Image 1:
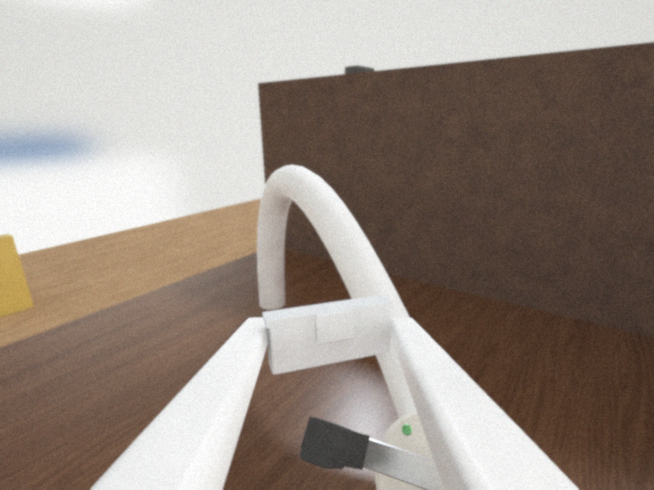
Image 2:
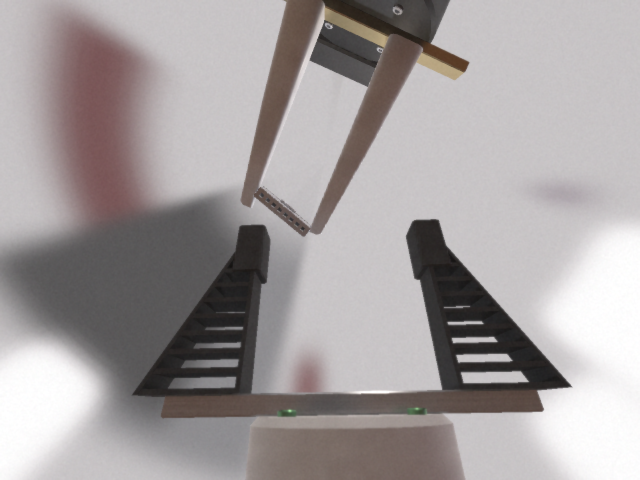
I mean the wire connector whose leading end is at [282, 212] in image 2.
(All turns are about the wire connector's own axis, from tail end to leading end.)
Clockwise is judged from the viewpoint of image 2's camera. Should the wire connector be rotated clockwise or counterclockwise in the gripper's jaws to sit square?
Counterclockwise

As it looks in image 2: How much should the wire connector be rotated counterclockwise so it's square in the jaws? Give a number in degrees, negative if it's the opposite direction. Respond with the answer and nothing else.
18
